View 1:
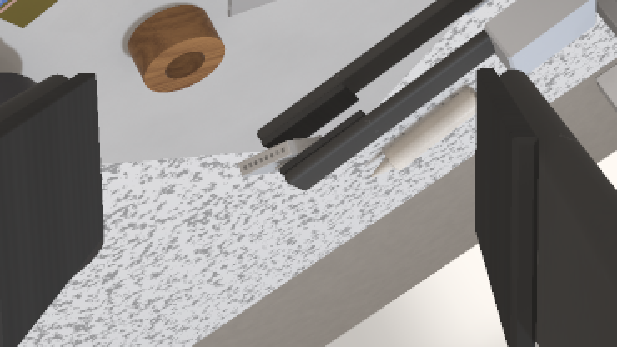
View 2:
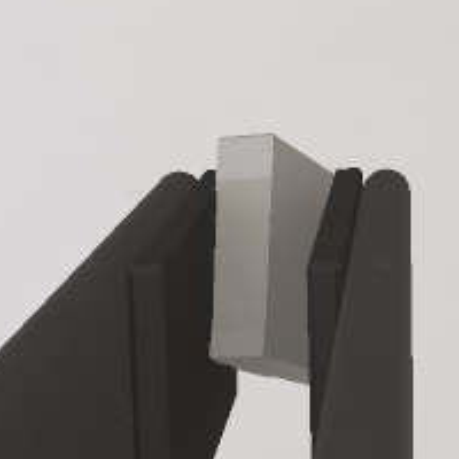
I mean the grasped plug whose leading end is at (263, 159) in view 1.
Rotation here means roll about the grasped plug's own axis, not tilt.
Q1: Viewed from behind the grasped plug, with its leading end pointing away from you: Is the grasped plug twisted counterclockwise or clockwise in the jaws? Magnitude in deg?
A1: Counterclockwise, 17.7°
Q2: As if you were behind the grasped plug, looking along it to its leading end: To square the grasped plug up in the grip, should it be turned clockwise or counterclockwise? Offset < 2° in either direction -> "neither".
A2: Clockwise
